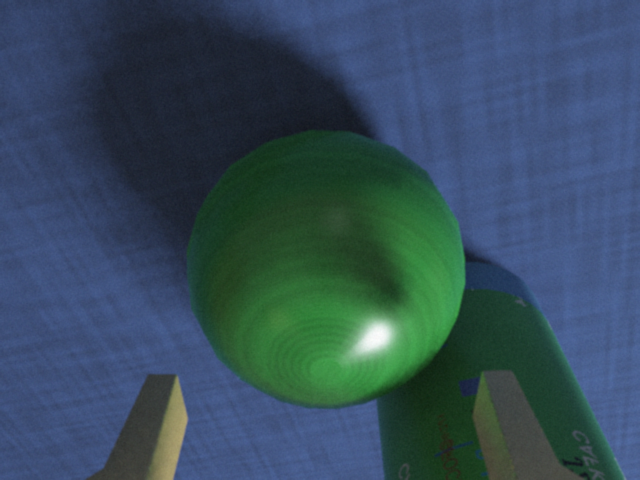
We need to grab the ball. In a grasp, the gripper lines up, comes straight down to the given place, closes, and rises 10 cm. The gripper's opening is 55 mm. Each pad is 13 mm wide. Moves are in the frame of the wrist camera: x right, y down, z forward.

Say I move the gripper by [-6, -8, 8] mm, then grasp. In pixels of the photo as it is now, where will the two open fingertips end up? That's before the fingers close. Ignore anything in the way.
[164, 345] and [437, 342]

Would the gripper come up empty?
Yes
